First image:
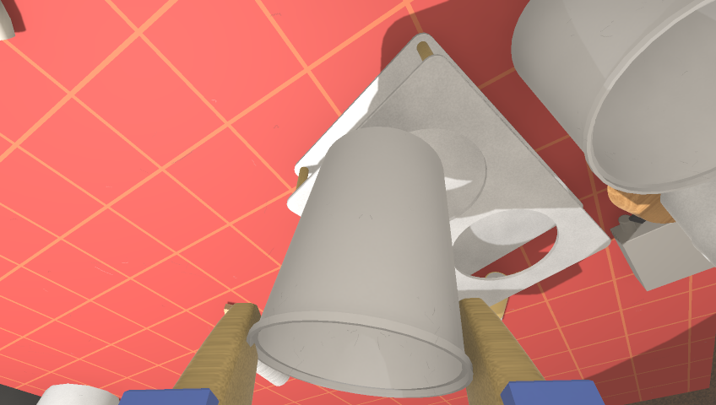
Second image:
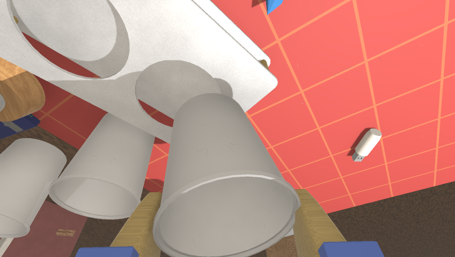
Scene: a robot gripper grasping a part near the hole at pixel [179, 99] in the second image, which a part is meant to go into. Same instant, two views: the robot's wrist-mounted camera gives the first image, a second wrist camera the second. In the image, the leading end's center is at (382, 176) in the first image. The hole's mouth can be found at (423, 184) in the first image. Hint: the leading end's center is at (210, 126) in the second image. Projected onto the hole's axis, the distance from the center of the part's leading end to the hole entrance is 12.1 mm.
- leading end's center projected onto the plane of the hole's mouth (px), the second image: (211, 114)
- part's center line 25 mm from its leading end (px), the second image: (215, 149)

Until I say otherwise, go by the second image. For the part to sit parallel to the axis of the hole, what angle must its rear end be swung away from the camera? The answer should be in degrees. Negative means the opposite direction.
10
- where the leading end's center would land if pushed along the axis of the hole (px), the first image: (380, 160)

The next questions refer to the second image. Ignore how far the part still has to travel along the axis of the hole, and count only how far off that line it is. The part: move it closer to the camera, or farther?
Closer

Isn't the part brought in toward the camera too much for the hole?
No
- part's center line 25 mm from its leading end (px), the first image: (375, 223)
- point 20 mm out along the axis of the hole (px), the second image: (174, 118)
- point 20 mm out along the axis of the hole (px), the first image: (431, 213)
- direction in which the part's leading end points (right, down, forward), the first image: [0.14, -0.74, 0.65]
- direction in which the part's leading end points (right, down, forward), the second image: [-0.17, -0.56, 0.81]

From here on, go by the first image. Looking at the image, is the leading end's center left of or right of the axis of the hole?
left

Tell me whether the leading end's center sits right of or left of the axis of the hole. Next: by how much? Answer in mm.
17.0 mm left
